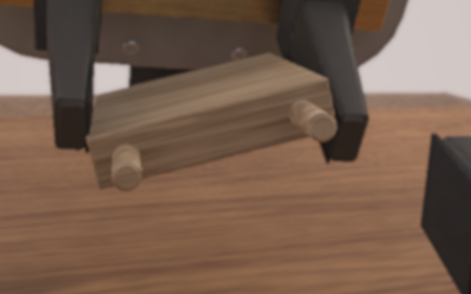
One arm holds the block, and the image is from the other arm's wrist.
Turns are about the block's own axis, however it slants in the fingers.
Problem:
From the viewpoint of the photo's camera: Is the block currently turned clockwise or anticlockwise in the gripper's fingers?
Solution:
Anticlockwise

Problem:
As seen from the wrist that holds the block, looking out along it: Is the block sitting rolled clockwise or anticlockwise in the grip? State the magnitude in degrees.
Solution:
Clockwise, 17°
